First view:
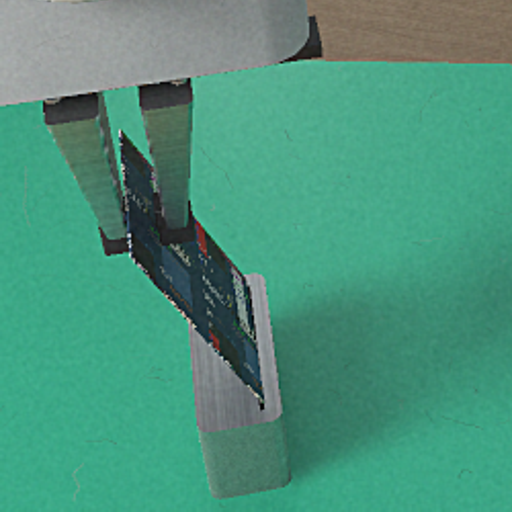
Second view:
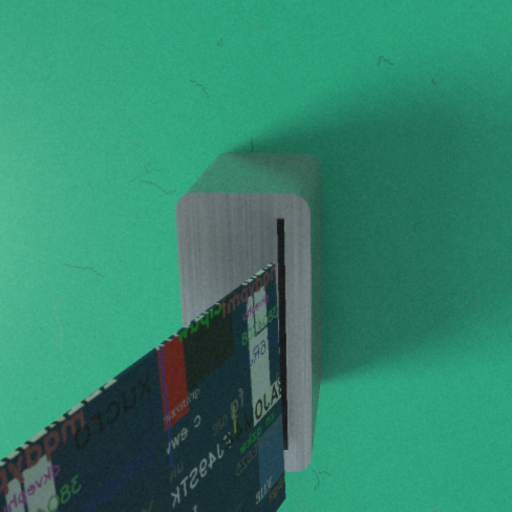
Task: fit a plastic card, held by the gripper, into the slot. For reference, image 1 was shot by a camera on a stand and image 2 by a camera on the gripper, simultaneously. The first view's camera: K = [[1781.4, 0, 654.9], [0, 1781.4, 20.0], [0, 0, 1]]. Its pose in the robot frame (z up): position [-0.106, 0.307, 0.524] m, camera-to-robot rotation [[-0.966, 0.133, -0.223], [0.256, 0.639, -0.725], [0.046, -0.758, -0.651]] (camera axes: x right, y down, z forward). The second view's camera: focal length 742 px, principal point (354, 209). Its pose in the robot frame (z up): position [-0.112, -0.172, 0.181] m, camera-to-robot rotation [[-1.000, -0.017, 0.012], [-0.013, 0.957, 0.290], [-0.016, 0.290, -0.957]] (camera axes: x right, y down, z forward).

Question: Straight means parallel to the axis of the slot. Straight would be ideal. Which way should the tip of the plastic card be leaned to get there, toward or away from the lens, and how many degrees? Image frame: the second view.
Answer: Away from the lens, 6°

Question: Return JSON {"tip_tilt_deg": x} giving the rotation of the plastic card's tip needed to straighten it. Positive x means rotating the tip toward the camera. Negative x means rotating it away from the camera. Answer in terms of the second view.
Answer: {"tip_tilt_deg": -6}

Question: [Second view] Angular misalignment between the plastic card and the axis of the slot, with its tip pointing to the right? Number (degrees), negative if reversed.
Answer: 20

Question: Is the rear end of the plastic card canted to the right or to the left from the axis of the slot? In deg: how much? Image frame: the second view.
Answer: left, 20°

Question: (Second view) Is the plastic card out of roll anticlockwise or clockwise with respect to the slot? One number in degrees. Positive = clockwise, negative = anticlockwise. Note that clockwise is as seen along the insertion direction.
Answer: -1

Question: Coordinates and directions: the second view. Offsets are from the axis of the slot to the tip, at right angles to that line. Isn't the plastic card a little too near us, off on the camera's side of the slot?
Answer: No
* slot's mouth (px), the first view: (254, 345)
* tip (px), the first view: (254, 339)
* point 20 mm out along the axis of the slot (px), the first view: (248, 307)
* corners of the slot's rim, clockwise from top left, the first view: (245, 288), (250, 287), (264, 407), (259, 407)
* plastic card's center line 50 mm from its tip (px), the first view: (182, 256)
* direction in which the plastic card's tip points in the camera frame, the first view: [0.30, 0.65, 0.70]
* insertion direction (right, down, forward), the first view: [-0.05, 0.76, 0.65]
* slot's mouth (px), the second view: (282, 340)
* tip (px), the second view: (279, 386)
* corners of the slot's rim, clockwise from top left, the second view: (276, 223), (284, 223), (287, 447), (281, 447)
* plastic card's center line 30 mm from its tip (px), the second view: (196, 474)
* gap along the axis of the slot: 9.6 mm
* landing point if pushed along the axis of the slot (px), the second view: (284, 363)
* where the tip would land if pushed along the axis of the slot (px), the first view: (257, 357)
